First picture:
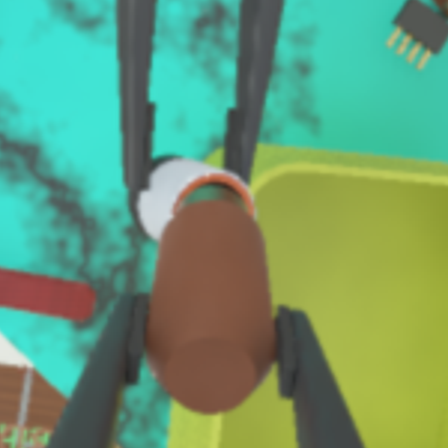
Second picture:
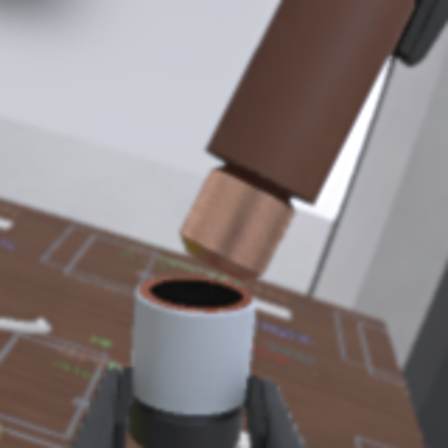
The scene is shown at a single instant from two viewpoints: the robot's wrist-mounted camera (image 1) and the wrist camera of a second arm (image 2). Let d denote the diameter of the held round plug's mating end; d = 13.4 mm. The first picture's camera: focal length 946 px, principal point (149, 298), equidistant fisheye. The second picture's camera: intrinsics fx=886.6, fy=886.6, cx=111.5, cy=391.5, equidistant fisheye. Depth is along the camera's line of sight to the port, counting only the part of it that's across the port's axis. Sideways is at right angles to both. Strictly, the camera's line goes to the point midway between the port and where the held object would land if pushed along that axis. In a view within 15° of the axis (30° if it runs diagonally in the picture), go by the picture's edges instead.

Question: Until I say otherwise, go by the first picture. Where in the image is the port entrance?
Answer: (213, 218)
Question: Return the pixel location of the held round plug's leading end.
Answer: (212, 218)
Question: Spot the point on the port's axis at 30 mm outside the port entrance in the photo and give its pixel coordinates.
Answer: (293, 256)
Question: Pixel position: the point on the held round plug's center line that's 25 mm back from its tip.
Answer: (211, 279)
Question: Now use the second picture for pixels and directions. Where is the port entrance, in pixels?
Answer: (196, 293)
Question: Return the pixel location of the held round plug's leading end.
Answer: (214, 266)
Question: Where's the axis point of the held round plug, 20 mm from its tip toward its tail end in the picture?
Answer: (278, 140)
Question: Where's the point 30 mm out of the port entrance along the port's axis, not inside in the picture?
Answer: (212, 82)
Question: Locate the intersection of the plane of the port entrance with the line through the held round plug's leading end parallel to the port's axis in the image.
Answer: (212, 296)
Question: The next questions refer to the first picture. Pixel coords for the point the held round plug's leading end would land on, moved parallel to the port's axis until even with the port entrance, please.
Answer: (202, 213)
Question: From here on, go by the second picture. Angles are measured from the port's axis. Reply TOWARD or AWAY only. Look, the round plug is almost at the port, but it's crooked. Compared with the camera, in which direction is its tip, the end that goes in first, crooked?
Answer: TOWARD
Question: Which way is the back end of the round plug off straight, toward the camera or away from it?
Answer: Away from the camera, by 14°.
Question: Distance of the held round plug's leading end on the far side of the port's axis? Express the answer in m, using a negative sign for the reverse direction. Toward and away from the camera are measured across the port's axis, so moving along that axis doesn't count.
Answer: -0.001
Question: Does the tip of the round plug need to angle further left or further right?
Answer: Further right
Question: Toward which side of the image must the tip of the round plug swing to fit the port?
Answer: Right
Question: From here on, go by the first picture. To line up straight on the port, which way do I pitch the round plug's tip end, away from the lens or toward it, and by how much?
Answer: Toward the lens, 18°
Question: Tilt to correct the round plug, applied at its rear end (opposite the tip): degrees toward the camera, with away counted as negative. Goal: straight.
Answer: -18°
